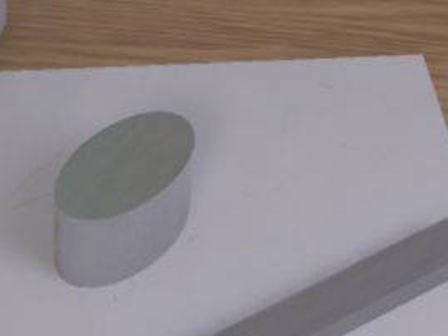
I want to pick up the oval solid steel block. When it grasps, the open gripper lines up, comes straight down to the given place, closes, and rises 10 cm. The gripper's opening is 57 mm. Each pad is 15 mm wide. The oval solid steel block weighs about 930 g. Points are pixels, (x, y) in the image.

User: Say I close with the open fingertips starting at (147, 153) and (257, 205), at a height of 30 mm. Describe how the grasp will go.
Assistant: A finger hits the oval solid steel block on the way in.
